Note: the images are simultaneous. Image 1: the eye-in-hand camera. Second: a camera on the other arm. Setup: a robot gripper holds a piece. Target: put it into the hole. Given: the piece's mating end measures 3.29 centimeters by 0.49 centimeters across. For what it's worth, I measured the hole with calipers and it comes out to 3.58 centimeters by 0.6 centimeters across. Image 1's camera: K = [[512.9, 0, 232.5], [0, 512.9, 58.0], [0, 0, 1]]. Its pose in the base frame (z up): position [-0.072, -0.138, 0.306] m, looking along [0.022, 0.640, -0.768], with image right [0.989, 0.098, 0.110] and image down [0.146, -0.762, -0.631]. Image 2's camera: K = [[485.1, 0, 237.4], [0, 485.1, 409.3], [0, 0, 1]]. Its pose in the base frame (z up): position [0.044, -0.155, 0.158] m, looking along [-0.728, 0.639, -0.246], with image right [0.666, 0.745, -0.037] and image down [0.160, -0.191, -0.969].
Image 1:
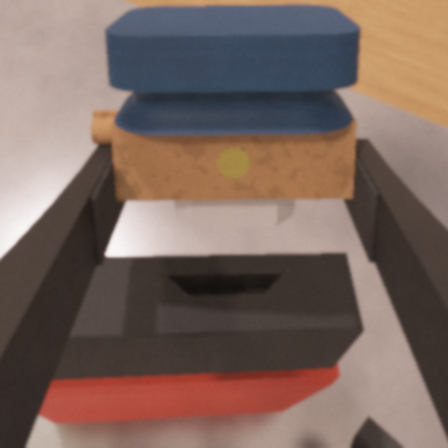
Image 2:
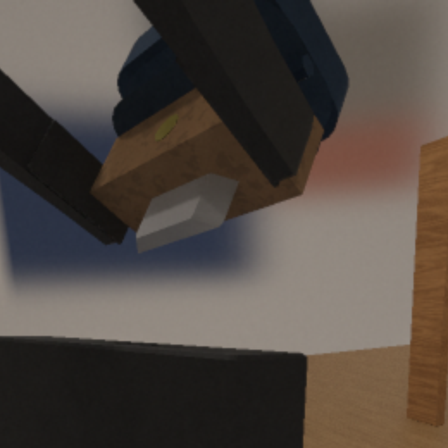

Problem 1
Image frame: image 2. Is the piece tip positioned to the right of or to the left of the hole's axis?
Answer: right
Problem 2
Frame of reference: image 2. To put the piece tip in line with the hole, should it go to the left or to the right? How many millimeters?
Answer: 4.3 mm left
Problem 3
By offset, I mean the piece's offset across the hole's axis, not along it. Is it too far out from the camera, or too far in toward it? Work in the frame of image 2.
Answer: Too far out from the camera, 3.8 mm.
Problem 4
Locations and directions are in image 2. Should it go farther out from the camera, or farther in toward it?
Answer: Farther in toward the camera, 3.8 mm.
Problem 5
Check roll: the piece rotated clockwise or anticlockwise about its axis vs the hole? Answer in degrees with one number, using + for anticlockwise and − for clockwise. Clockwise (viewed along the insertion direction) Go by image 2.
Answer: -5
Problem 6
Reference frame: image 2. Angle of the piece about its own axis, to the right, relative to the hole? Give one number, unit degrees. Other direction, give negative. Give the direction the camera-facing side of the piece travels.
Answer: -5
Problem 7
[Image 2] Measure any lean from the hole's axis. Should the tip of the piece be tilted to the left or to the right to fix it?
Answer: The tip should be tilted to the right.
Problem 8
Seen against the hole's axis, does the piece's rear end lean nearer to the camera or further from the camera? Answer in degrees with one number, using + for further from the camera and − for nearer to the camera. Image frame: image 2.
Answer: 24
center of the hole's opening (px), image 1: (226, 283)
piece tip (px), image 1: (234, 221)
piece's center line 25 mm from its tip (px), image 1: (233, 136)
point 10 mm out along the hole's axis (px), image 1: (229, 268)
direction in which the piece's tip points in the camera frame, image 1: [0.01, 0.97, 0.25]
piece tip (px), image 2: (168, 235)
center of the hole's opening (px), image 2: (150, 344)
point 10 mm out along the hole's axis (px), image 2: (150, 303)
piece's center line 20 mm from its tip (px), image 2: (194, 173)
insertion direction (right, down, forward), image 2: [-0.03, 0.99, 0.17]
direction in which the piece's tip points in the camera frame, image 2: [-0.30, 0.91, -0.29]
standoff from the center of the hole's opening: 26.8 mm
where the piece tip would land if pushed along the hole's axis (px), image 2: (167, 344)
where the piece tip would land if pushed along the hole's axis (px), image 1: (225, 264)
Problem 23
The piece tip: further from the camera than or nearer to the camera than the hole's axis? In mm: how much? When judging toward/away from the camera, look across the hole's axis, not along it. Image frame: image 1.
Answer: 5.5 mm further
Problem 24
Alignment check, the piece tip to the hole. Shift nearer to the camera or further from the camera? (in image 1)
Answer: nearer
